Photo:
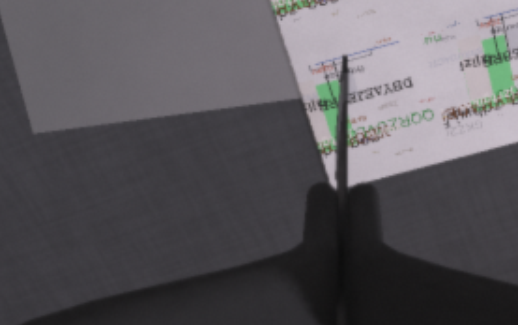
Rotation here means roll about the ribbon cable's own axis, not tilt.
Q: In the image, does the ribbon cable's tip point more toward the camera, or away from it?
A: away

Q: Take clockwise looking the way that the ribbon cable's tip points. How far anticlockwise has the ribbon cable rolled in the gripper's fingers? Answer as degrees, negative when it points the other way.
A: -4
